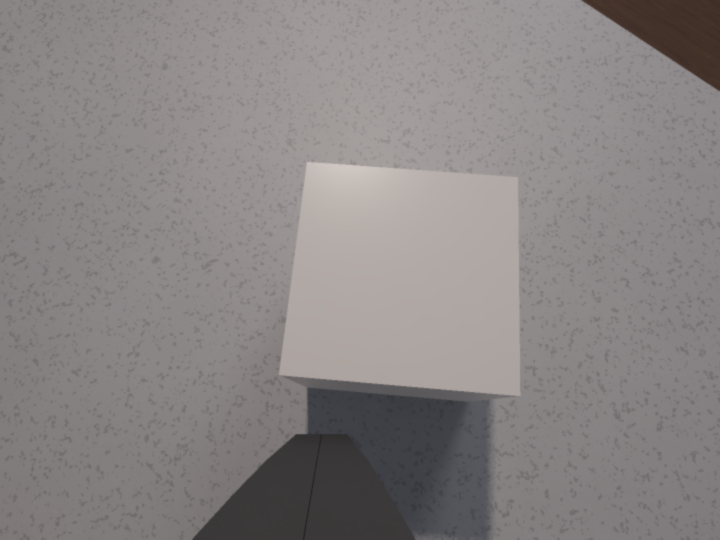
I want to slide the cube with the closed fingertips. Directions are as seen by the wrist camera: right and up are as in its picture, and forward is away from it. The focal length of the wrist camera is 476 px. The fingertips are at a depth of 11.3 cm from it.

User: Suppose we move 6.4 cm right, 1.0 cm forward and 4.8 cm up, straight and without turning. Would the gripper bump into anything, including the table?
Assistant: Yes.

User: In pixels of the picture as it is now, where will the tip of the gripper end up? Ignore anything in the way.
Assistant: (573, 244)

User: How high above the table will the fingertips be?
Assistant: 4.2 cm

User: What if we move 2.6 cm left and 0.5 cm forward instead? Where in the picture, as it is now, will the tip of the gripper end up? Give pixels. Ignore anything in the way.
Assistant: (217, 438)
